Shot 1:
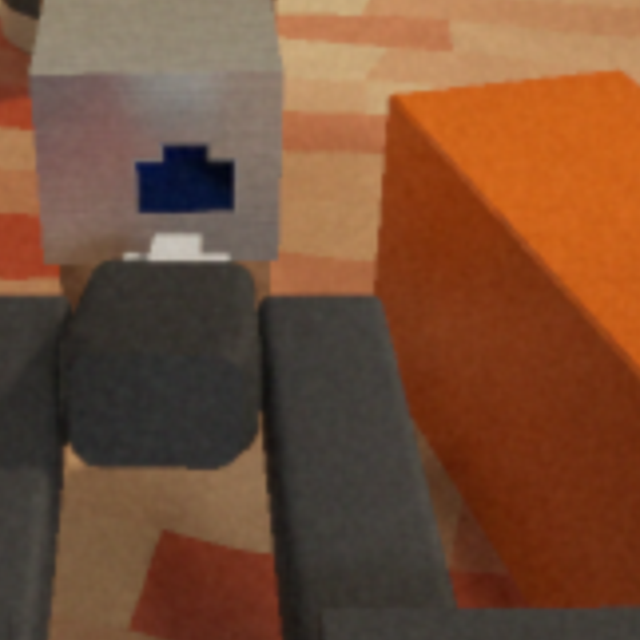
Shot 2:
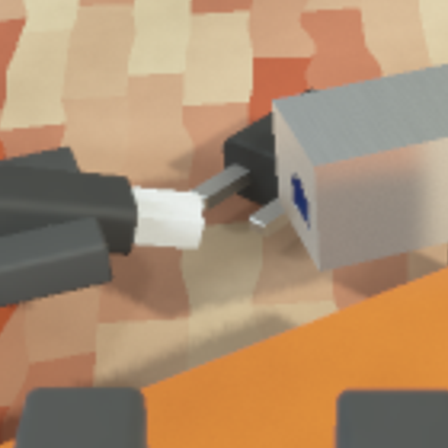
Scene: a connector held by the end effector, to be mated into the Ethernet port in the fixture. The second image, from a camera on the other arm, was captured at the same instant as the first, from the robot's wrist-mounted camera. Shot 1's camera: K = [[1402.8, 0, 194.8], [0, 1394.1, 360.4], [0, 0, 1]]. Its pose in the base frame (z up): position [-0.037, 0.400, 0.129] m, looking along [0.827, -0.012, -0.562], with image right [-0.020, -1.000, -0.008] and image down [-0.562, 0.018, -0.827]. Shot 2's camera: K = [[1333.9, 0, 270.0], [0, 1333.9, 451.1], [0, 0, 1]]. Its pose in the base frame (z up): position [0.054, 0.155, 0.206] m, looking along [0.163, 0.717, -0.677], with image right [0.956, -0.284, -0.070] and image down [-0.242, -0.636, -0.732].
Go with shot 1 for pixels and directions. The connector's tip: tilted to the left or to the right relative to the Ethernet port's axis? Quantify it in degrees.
2.2° right

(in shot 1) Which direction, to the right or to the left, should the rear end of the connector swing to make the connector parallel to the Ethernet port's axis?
right

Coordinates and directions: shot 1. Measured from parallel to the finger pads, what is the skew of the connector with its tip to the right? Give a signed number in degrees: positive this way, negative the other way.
+2.7

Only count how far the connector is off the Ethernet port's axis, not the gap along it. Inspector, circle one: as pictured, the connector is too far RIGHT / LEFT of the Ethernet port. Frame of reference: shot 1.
Left

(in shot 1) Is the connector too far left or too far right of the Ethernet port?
left

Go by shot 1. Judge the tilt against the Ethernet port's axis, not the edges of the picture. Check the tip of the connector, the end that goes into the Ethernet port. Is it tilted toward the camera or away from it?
Away from it

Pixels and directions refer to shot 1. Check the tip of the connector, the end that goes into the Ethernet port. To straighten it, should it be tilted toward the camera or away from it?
Toward the camera
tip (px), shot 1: [177, 282]
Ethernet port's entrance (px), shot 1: [185, 186]
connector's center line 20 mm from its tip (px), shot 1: [169, 327]
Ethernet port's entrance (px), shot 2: [300, 201]
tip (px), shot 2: [196, 221]
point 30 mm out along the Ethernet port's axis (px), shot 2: [168, 230]
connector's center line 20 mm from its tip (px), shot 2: [105, 213]
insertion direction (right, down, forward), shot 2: [0.96, -0.24, 0.16]
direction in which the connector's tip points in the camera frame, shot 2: [0.94, 0.02, 0.34]
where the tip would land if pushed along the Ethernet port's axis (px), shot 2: [298, 198]
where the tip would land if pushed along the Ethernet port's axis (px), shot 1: [175, 187]
